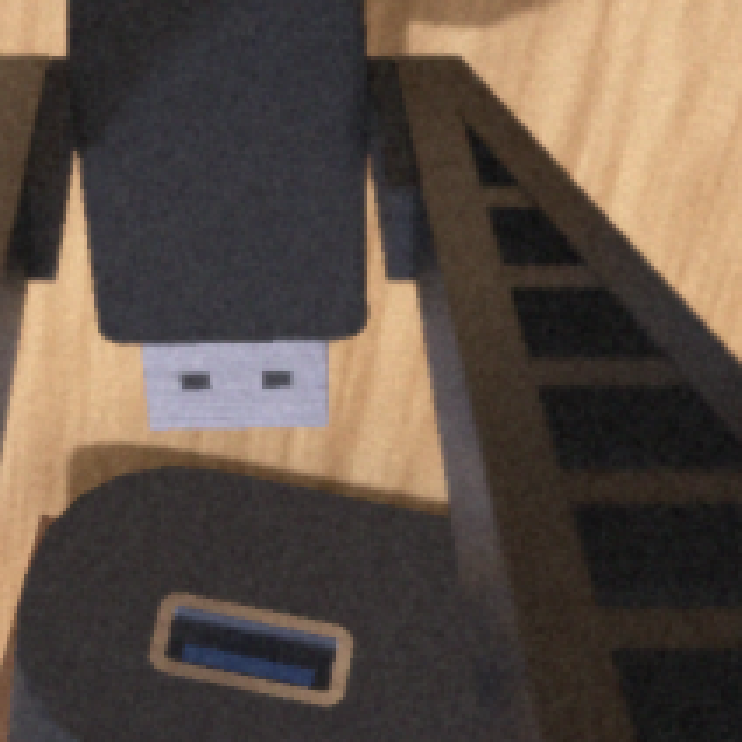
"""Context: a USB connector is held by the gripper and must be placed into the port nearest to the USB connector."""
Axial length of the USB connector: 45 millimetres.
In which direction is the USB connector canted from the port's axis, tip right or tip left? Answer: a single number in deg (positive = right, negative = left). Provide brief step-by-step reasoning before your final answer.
Tip at x=239, y=402
30 mm back along its center line: x=222, y=111
If it were straight, that would be at x=288, y=104
The difference has a component of 64.3 px left
At about 16.82 px/mm, that's 64.3 / 16.82 = 3.8 mm
Its rear end leans asin(3.8 / 30) = 7° that way, so its tip points right
Answer: +7
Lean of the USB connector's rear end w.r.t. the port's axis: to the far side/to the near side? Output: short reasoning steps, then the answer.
If it were straight, the USB connector would be seen about 37° from end-on
It's seen about 35° from end-on
Its rear end leans 37 - 35 = 2° to the near side, so its tip points to the far side
Answer: near side
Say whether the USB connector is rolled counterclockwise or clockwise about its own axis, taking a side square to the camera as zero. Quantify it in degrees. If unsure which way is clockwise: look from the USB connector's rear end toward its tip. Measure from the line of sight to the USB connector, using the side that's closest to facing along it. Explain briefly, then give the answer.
Across its tip, its midline runs from x=149, y=404 to x=329, y=400
Square to the camera, that would run from x=149, y=407 to x=328, y=396
So it's rolled about 3° clockwise
Answer: 3 degrees clockwise
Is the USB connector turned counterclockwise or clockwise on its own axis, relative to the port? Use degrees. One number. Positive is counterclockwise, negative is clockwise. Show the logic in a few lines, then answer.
Across its tip, its midline runs from x=149, y=404 to x=329, y=400
Matched to the port, that would run from x=151, y=391 to x=328, y=413
So it's rolled about 10° counterclockwise
Answer: +10
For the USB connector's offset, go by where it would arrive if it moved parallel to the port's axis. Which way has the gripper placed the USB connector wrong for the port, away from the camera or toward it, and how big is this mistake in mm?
Away from the camera, 1.7 mm.
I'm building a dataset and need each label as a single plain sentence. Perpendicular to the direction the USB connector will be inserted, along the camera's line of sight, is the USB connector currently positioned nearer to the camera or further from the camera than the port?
It is positioned further from the camera.
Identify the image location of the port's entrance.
x=251, y=648
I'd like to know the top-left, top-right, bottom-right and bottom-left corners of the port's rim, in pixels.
x=175, y=604, x=339, y=638, x=329, y=693, x=163, y=658
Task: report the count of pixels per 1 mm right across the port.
13.7
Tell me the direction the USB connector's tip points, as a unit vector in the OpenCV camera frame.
[0.04, 0.64, 0.77]
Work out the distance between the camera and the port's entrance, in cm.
23.0 cm
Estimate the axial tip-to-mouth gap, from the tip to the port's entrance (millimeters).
27.0
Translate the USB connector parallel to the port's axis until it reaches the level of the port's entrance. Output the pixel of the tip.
x=202, y=619
